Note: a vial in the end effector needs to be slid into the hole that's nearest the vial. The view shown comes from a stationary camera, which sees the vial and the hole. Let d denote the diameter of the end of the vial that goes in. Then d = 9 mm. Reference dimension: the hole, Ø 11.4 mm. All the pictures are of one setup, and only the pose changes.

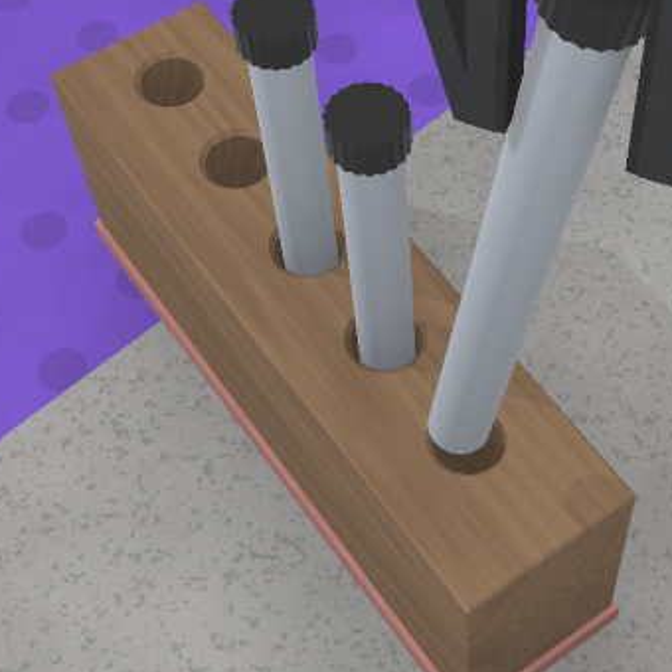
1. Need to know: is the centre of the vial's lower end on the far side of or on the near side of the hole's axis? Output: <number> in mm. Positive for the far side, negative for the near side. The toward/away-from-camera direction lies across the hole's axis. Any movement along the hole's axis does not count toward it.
-4.4
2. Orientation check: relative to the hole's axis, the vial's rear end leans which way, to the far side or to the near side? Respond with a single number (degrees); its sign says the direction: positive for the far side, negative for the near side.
-3
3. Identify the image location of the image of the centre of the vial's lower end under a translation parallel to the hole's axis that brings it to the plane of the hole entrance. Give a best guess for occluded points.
[458, 463]
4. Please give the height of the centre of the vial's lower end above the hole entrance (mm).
11.2 mm

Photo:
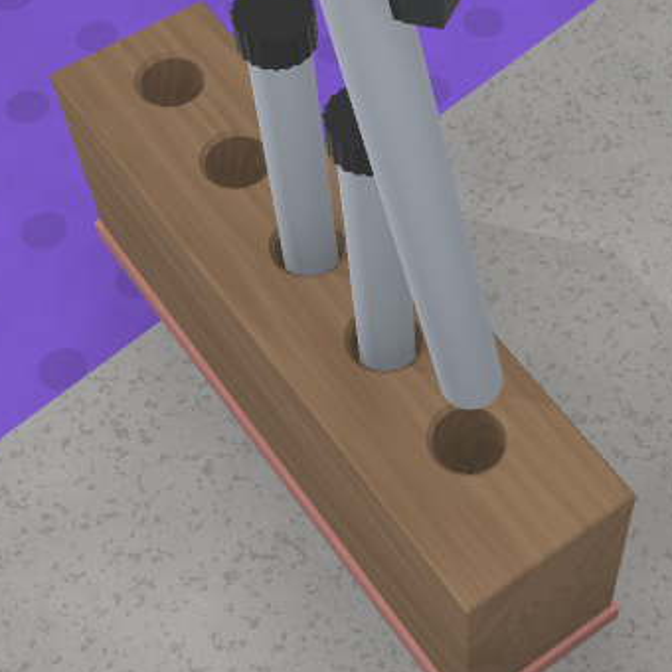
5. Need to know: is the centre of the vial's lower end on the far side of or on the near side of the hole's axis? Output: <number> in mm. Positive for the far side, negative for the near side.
-0.2
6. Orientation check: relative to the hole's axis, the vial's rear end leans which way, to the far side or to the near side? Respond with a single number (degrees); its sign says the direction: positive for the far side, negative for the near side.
4
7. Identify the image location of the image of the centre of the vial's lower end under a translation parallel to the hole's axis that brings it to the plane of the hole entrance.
[472, 438]
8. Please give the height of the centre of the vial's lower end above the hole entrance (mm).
15.9 mm

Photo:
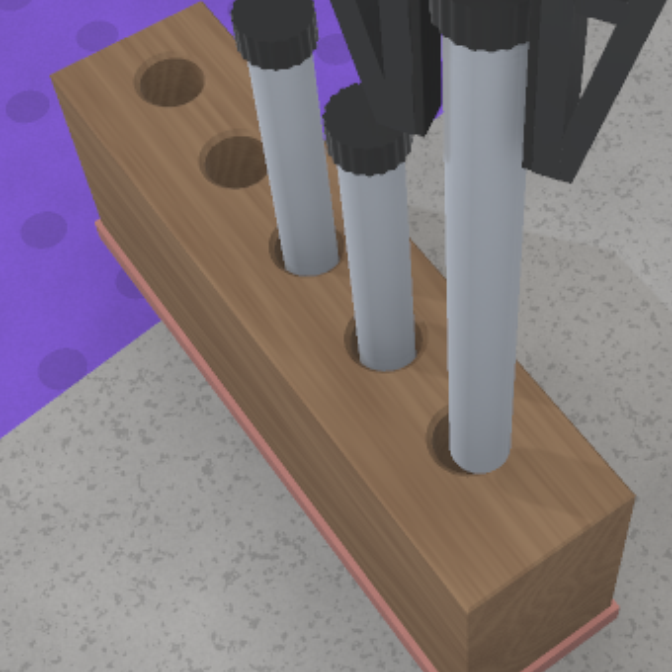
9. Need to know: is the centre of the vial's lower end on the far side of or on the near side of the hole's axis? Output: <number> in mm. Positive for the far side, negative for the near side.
-3.9
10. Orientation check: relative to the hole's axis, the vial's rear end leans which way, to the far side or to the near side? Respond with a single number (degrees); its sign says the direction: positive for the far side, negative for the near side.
0
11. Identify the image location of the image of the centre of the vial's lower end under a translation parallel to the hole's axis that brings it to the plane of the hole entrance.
[479, 460]
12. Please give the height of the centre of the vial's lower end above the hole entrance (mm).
3.7 mm

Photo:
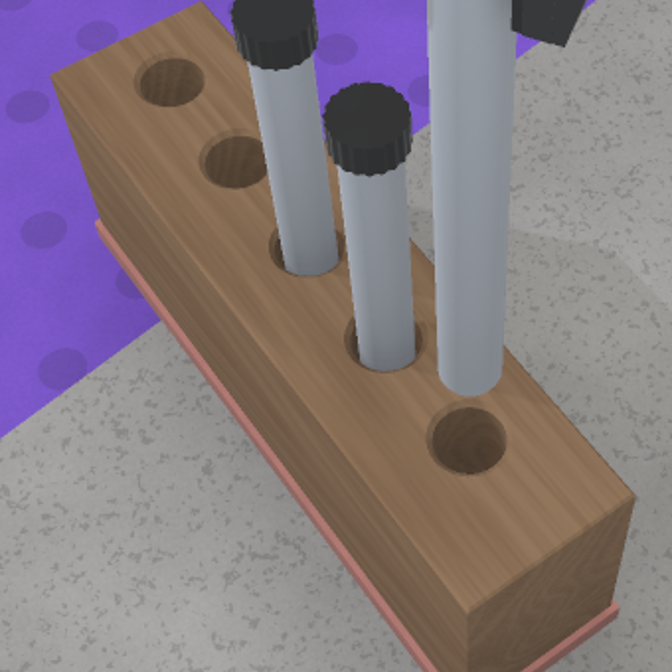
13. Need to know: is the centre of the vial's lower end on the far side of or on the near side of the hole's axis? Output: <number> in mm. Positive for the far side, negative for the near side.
0.0
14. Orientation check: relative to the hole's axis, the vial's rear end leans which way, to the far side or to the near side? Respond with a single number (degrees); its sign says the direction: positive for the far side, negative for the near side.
0
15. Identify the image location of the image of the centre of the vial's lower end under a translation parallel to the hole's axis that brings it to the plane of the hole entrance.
[469, 437]
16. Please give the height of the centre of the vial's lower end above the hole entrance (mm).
19.6 mm

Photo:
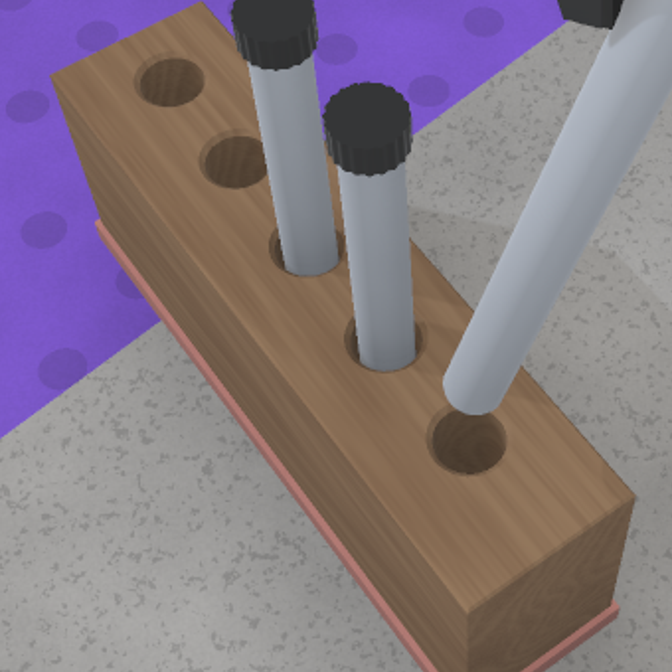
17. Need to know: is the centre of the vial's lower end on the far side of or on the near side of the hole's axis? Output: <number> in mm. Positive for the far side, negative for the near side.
0.6
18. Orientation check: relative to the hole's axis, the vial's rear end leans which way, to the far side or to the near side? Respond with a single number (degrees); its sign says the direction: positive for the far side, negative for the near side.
5
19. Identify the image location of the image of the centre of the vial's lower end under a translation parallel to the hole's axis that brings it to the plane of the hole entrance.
[470, 433]
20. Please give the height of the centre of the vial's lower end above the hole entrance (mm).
13.0 mm

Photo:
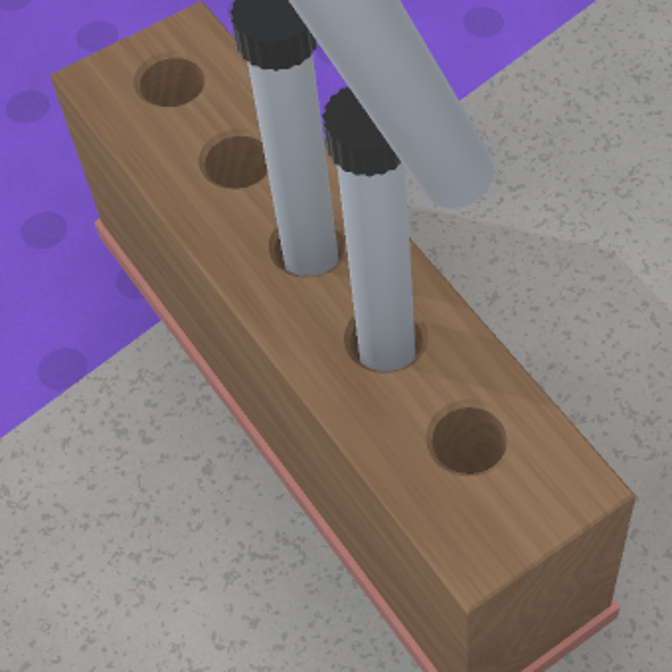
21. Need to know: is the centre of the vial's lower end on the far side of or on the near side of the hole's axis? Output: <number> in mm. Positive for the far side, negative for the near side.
1.3
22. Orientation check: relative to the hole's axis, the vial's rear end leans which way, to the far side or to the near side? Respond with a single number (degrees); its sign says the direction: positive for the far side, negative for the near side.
-6
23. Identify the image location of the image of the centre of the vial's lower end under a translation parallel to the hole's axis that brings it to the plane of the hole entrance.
[461, 429]
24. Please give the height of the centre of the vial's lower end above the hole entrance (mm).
61.4 mm

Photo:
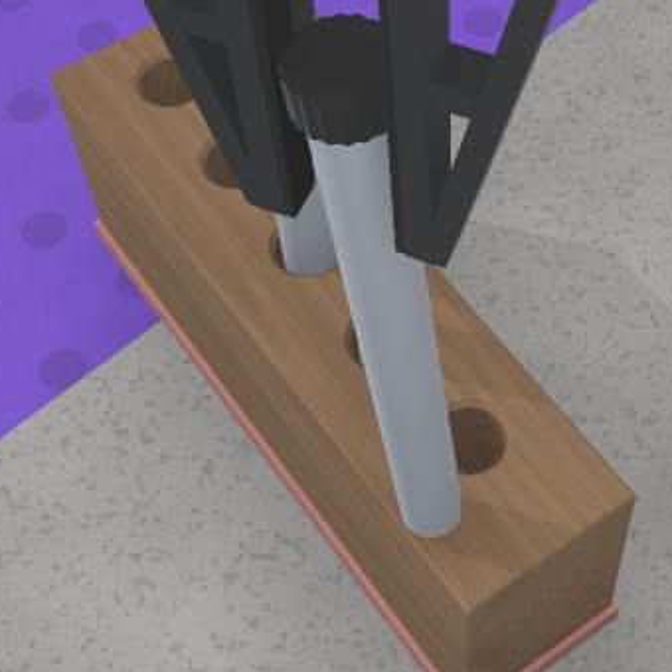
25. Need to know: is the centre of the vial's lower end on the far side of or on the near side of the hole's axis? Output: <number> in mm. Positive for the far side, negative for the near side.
-12.9
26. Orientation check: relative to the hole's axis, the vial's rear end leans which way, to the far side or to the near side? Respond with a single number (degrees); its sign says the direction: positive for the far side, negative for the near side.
0
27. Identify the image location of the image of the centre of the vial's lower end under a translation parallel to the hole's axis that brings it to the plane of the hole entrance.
[432, 516]
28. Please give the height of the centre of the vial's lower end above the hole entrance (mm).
1.6 mm

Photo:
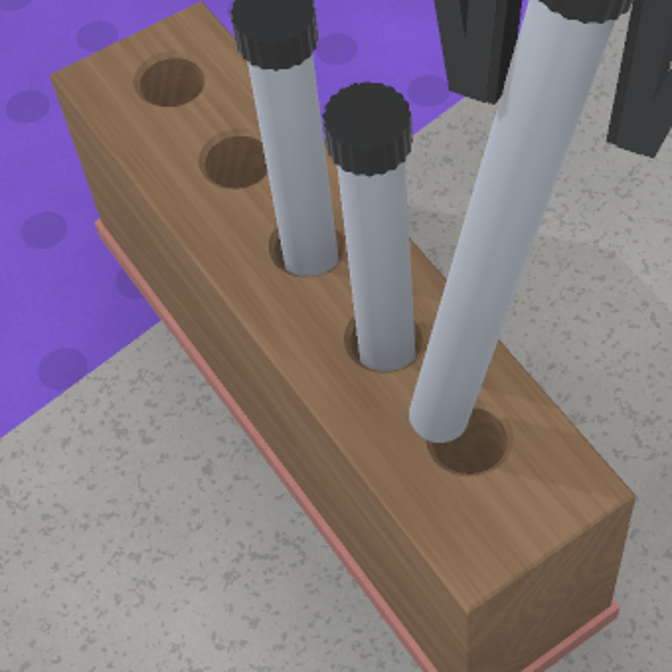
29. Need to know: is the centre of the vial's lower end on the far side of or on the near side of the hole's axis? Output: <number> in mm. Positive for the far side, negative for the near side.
1.9
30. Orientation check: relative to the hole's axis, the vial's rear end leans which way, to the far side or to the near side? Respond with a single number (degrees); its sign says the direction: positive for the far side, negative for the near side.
0
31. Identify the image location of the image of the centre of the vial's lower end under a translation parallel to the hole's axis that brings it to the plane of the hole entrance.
[437, 426]
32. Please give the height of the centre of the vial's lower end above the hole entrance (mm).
2.5 mm
